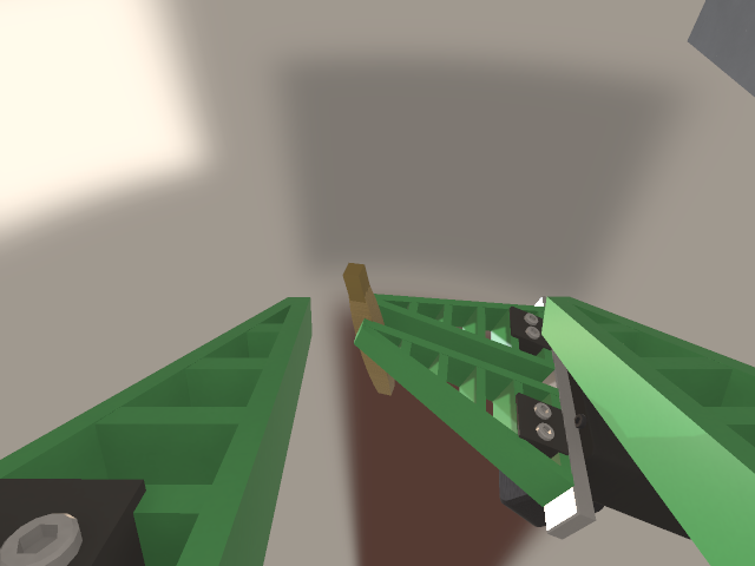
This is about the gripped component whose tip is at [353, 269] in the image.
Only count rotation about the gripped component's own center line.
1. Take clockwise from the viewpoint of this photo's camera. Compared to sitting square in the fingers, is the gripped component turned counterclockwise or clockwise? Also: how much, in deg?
Clockwise, 9°
